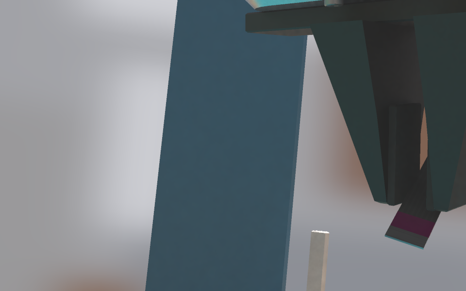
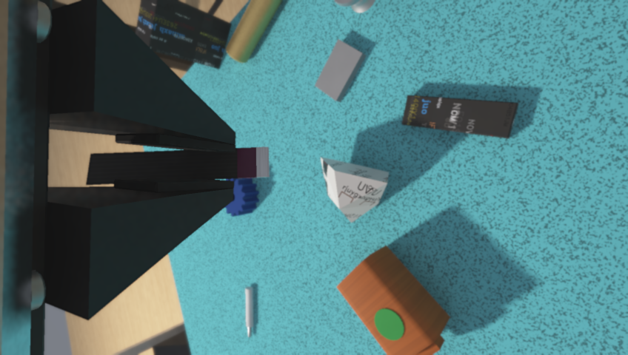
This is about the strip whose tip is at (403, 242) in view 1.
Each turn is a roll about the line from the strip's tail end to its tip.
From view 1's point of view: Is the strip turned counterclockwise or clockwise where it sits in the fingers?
clockwise

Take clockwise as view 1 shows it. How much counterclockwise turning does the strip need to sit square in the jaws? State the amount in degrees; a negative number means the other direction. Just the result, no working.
18

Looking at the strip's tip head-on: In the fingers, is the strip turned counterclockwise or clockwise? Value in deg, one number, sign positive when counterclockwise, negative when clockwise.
-18

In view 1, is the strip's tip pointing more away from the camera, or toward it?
toward
